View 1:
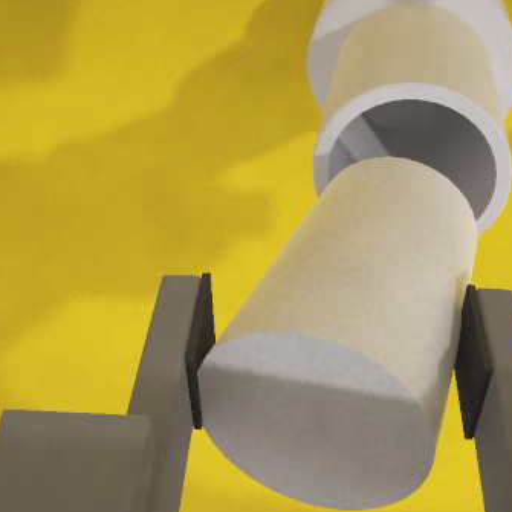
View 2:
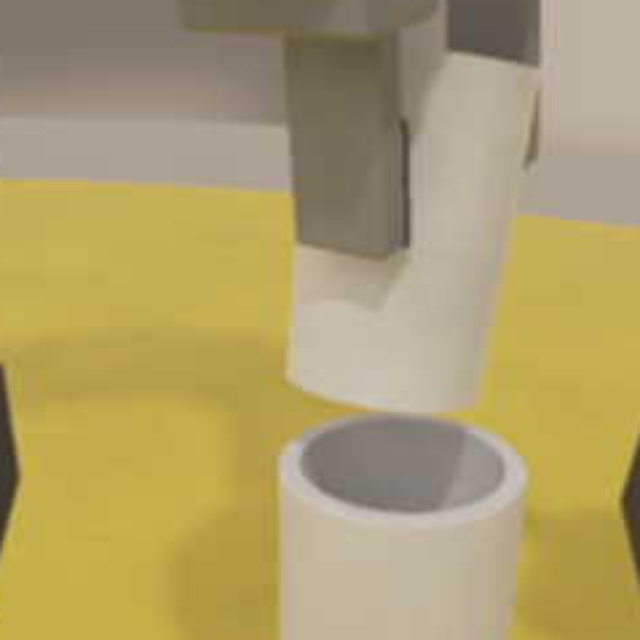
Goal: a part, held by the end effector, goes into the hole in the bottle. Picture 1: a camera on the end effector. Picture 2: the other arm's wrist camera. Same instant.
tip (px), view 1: [396, 229]
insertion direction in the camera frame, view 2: [0.01, 0.85, 0.52]
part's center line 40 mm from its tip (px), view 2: [421, 88]
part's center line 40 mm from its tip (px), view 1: [322, 403]
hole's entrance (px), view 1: [412, 176]
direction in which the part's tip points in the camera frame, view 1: [0.31, -0.68, 0.66]
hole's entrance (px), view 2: [402, 462]
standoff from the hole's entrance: 9.8 mm

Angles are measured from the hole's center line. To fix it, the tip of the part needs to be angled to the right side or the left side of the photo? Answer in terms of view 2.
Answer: It needs to be angled to the right side.

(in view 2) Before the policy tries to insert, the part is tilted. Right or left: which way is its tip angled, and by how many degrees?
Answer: Left, 5 degrees
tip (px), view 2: [382, 384]
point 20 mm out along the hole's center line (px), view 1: [410, 243]
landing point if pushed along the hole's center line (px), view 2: [380, 449]

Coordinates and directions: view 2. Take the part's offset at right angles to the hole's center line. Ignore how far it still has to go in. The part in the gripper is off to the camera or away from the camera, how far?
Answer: Away from the camera, 3.8 mm.
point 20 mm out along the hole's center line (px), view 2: [409, 324]

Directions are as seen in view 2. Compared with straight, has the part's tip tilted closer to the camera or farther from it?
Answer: Closer to the camera.

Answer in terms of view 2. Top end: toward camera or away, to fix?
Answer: toward
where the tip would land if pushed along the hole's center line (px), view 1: [398, 198]

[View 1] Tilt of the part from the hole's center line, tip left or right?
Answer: right

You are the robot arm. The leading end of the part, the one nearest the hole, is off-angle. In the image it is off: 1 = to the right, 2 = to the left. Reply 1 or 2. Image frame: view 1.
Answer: 1
